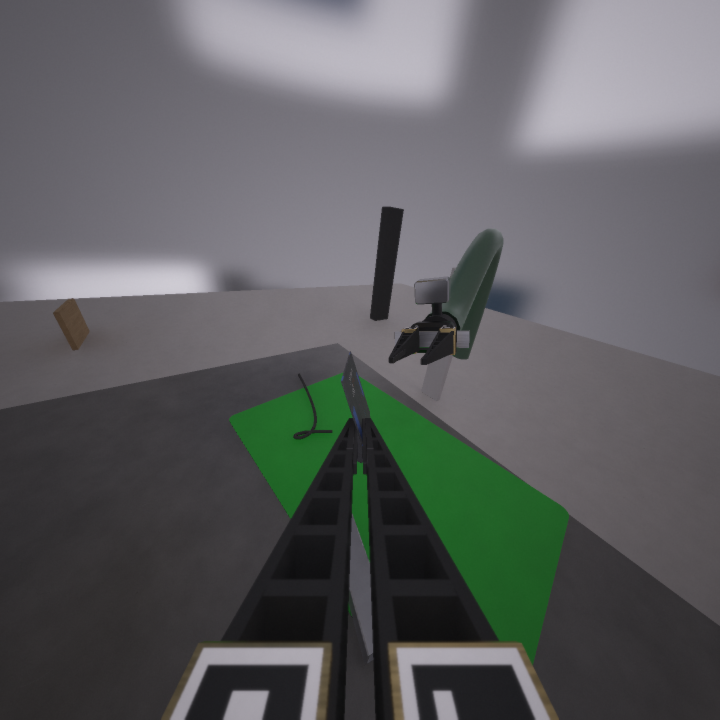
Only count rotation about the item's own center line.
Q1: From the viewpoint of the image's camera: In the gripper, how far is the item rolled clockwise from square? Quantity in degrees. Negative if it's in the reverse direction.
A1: -17

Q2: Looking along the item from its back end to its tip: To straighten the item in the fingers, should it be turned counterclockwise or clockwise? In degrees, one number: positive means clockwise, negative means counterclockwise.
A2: 17
